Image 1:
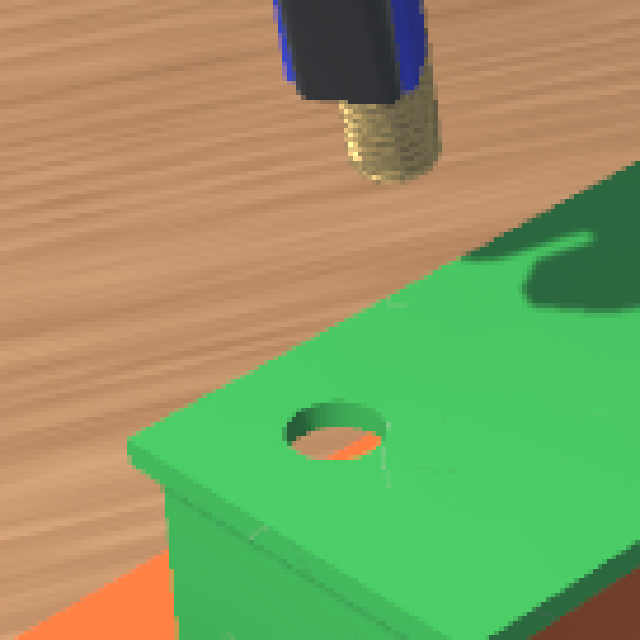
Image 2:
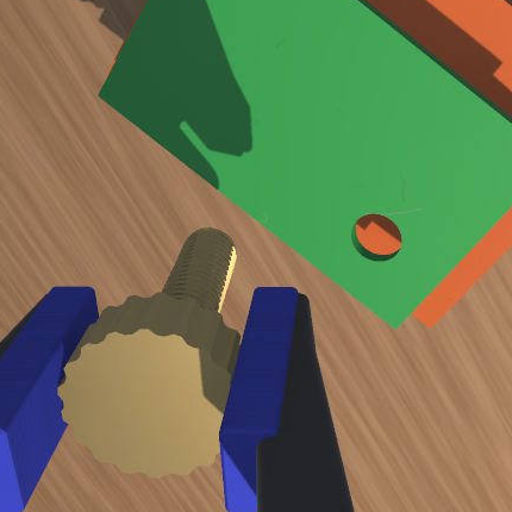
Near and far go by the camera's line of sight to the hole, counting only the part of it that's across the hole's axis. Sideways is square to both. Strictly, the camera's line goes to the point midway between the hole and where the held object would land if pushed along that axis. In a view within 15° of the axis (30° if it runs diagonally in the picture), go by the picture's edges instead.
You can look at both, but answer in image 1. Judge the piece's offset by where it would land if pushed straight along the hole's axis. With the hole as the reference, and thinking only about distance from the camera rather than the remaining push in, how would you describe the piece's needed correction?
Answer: Closer to the camera
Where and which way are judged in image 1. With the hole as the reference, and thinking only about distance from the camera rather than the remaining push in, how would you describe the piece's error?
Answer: Further from the camera than the target
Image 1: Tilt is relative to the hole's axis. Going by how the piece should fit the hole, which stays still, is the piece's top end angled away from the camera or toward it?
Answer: The top end is angled 16 degrees toward the camera.
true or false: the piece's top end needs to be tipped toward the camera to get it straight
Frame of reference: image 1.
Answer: false
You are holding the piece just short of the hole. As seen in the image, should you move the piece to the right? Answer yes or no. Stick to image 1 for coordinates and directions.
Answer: No
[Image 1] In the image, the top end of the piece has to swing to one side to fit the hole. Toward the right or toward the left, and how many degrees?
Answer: Toward the right, 4°
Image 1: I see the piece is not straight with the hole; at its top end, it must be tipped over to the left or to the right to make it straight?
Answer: It must be tipped to the right.
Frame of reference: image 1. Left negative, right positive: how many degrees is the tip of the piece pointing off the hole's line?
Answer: 4°
